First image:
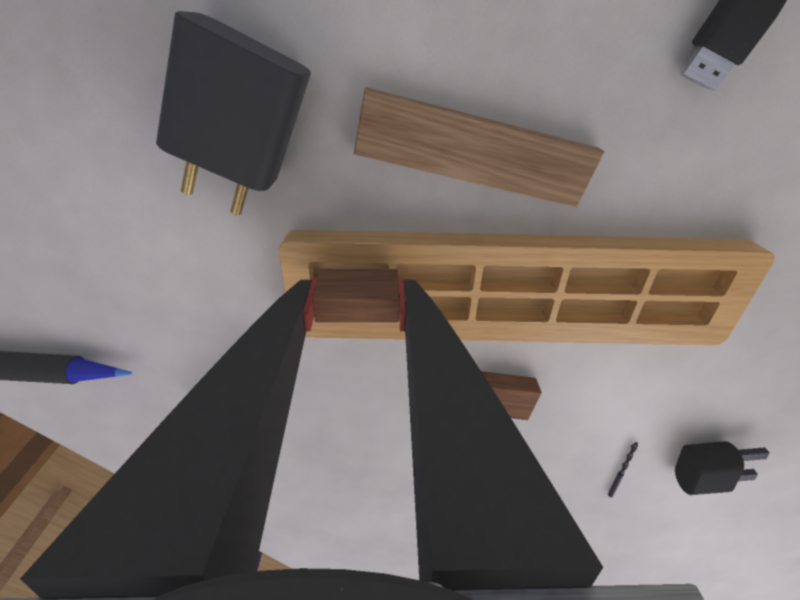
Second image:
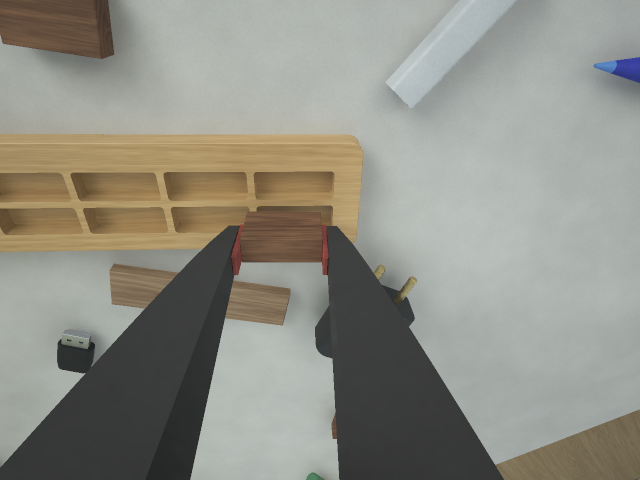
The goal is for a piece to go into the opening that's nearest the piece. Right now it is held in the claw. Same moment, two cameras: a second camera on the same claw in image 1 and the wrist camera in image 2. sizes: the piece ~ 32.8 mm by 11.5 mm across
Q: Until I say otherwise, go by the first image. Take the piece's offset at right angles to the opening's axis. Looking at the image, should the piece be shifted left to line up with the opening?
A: Yes

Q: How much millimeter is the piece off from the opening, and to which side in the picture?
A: 4.7 mm to the right

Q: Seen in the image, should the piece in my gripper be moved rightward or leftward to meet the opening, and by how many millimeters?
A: Leftward, 4.7 mm

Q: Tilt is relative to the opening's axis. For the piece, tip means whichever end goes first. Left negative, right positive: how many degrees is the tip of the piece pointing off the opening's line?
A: -2°

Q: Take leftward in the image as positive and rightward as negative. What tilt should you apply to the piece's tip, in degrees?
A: -2°
